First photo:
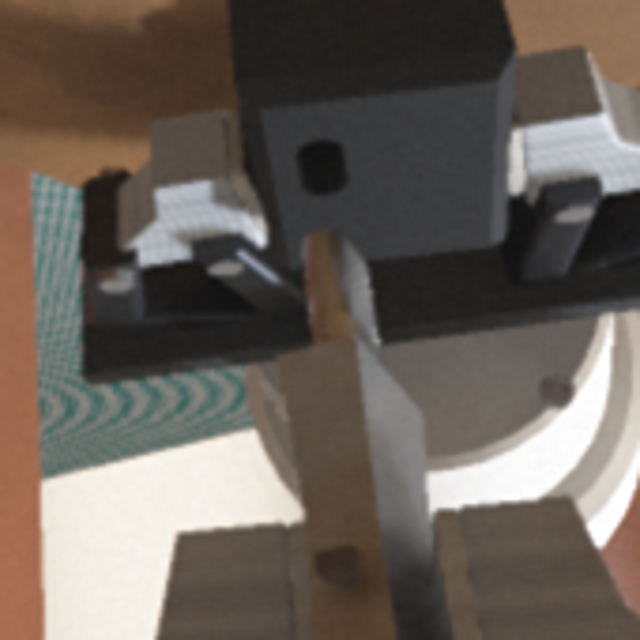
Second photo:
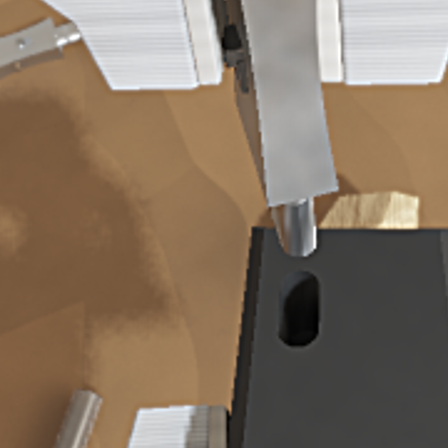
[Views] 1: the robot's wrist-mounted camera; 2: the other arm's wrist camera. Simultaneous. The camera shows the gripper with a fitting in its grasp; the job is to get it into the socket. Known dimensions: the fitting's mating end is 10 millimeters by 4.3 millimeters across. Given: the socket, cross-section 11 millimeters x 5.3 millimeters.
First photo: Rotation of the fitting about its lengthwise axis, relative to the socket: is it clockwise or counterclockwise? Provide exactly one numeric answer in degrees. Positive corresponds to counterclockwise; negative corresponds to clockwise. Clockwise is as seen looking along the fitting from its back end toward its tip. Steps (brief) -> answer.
Across its tip, its midline runs from [315, 258] to [353, 247]
Matched to the socket, that would run from [314, 255] to [354, 251]
So it's rolled about 18° counterclockwise
Answer: +18

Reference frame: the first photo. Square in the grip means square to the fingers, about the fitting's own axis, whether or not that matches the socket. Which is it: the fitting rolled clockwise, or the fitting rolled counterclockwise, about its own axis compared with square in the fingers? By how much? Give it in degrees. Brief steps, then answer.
Across its tip, its midline runs from [315, 258] to [353, 247]
Square in the fingers, that would run from [314, 255] to [354, 251]
So it's rolled about 18° counterclockwise
Answer: counterclockwise, 18°

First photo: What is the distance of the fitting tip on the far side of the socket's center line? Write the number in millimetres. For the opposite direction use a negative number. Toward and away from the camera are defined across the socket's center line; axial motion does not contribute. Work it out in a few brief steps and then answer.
The first photo: tip at [334, 253], socket at [322, 168]
The second photo: tip at [293, 226], socket at [298, 307]
Let g be the gap along the axis, d the offset away from the first photo's camera, and s the offset to the right in the first photo
s ≈ 0.1 mm
In the first photo it looks 8.4 mm out along the axis: 0.84 g + 0.55 d = 8.4
In the second photo it looks 9.3 mm out along the axis: 0.55 g - 0.82 d - 0.14 s = 9.3
Solving: g = 12.1 mm, d = -3.2 mm
Answer: -3.2

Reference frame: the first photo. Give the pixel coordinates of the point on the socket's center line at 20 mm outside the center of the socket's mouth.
[344, 341]

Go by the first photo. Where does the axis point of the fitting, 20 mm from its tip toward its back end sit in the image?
[360, 450]

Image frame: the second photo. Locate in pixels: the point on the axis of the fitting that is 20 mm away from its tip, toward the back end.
[278, 102]

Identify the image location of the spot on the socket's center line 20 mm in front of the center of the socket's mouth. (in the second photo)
[284, 203]

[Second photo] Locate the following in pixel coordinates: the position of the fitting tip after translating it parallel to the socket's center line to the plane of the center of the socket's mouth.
[300, 286]

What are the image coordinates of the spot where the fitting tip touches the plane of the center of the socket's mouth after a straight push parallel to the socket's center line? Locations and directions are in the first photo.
[320, 152]

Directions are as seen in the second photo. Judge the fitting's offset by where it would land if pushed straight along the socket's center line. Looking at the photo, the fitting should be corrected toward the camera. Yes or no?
Yes

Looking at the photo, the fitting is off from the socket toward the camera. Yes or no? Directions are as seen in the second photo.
No
